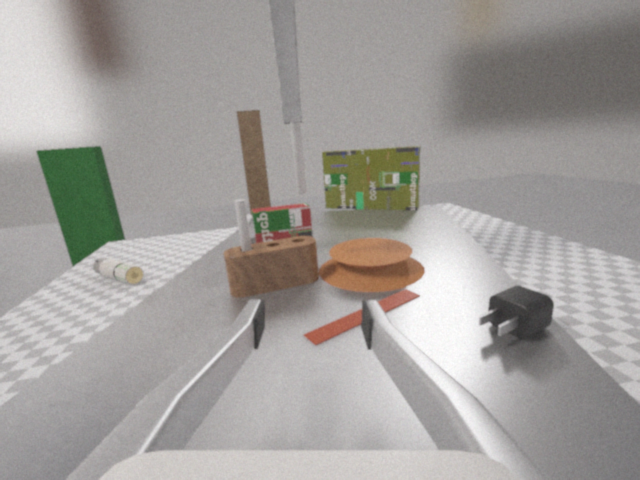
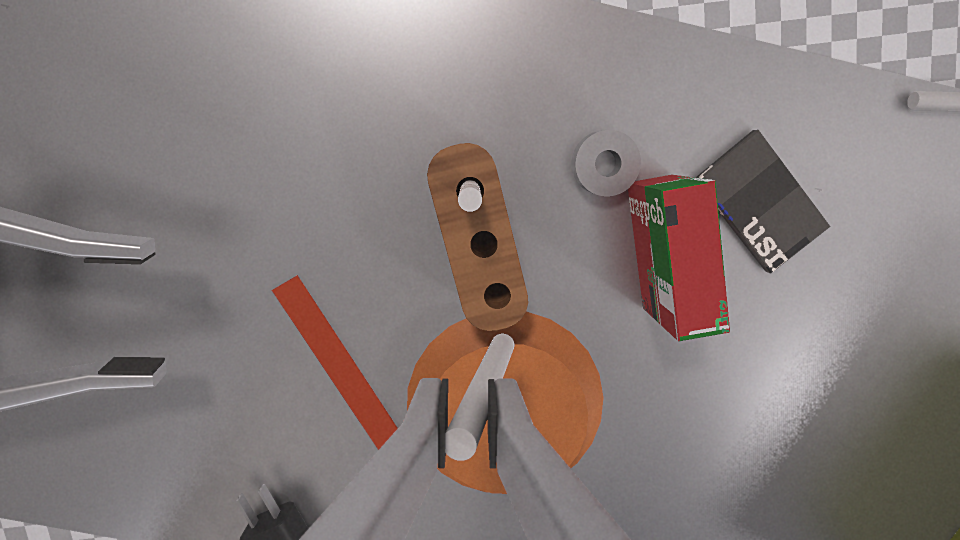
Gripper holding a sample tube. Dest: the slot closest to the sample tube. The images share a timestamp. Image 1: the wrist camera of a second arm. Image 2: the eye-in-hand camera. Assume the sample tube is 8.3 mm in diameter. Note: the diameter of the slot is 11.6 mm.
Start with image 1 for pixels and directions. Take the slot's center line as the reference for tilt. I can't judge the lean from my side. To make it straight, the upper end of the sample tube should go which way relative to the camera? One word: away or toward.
away
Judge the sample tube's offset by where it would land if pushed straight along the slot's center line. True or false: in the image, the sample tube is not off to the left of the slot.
True
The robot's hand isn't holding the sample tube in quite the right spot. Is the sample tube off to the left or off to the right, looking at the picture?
It's off to the right.
